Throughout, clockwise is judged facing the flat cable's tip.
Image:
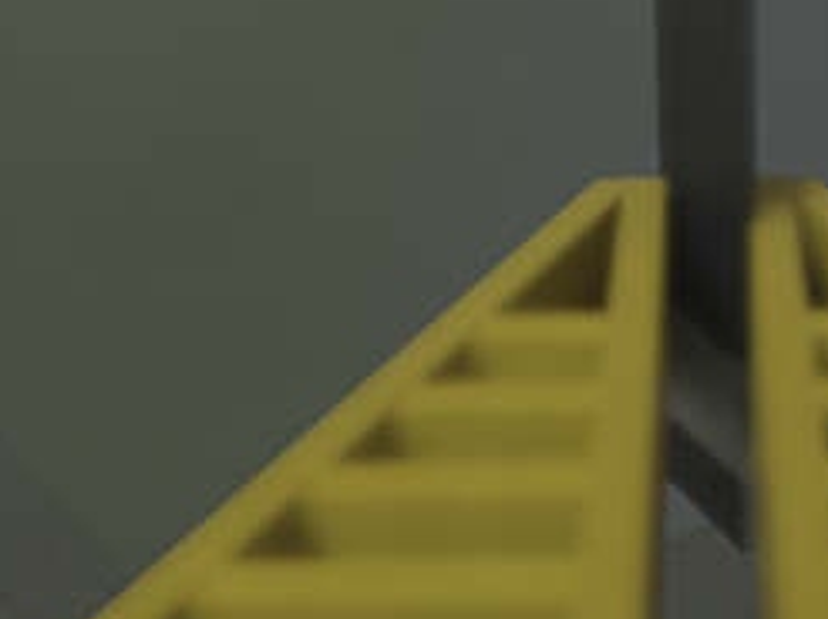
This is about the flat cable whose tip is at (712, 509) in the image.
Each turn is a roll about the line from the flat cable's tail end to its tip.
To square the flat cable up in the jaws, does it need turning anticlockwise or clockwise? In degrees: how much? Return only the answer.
32° anticlockwise

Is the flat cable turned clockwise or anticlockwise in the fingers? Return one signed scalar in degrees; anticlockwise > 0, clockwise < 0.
-32
